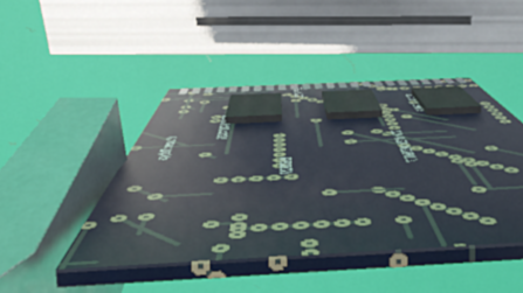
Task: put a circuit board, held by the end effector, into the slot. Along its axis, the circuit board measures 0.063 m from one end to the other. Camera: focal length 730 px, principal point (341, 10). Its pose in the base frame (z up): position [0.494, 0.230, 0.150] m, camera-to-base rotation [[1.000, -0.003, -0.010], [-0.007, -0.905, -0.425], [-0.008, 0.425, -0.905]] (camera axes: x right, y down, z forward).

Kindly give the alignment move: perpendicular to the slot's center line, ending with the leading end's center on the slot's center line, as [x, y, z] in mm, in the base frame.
[1.8, 5.1, 0.0]
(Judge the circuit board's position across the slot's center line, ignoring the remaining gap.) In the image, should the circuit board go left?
No
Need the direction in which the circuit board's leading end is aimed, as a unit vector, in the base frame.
[-0.10, -0.30, -0.95]
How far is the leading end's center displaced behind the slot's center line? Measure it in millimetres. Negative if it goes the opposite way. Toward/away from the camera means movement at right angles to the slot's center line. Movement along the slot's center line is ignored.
5.2
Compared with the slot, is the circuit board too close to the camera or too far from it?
Too far
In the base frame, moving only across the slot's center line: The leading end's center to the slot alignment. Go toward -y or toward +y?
+y
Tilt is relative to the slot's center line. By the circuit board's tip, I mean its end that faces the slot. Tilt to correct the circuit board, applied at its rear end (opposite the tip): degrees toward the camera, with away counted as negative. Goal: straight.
-18°
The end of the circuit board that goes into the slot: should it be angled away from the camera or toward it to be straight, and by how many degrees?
Toward the camera, 18°
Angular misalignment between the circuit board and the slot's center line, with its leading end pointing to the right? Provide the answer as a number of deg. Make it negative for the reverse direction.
-4
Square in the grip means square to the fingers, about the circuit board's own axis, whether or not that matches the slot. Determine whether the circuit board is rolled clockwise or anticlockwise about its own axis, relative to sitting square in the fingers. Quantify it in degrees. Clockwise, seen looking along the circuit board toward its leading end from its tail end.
anticlockwise, 1 degree
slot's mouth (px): (333, 20)
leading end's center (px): (321, 87)
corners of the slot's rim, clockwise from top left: (196, 16), (470, 15), (469, 25), (197, 26)
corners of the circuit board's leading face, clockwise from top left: (172, 88), (465, 77), (465, 86), (173, 98)
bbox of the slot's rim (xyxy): [196, 15, 470, 26]
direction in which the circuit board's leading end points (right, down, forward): [-0.09, -0.13, 0.99]
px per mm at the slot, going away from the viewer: 4.9
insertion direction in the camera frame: [0.01, -0.43, 0.91]
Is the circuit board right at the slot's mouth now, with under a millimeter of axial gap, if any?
no
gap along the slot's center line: 15.2 mm
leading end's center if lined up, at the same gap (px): (331, 61)
